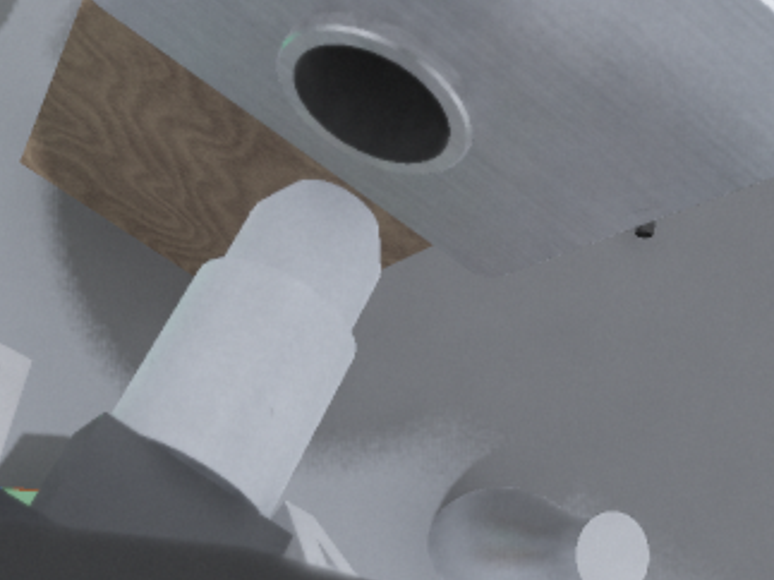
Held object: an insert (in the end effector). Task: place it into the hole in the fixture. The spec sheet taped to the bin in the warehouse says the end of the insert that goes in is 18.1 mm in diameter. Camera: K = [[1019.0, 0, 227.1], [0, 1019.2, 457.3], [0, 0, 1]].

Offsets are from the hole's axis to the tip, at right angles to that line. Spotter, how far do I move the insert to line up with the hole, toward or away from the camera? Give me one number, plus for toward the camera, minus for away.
+9.8 mm
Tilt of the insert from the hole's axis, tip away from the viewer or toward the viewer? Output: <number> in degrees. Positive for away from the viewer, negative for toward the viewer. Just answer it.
7.2
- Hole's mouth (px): (370, 107)
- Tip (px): (331, 216)
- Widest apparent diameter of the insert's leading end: 102 px
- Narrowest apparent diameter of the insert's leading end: 56 px
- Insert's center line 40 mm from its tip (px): (182, 479)
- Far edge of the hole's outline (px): (349, 146)
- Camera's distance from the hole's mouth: 13.0 cm
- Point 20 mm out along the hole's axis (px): (294, 245)
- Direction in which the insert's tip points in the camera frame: [0.46, -0.83, 0.31]
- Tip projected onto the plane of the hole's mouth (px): (366, 153)
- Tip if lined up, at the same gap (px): (333, 174)
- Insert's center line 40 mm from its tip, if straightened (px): (183, 490)
